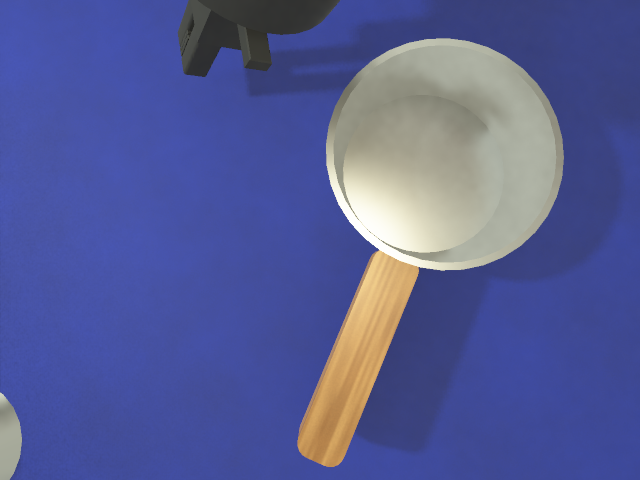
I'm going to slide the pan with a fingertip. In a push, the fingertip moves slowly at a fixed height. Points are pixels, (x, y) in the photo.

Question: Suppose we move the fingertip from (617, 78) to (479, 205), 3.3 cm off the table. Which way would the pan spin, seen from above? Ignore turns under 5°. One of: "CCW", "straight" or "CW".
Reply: CW
